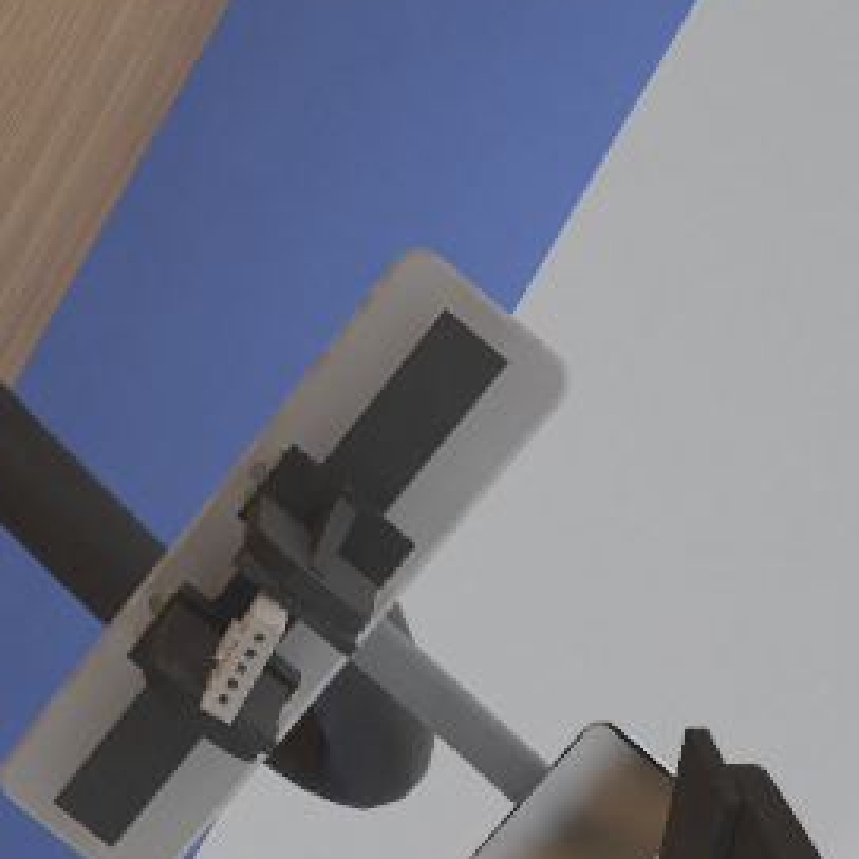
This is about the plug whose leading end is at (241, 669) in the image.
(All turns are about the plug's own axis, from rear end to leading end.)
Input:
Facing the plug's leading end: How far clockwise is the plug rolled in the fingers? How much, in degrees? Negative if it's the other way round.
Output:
-9
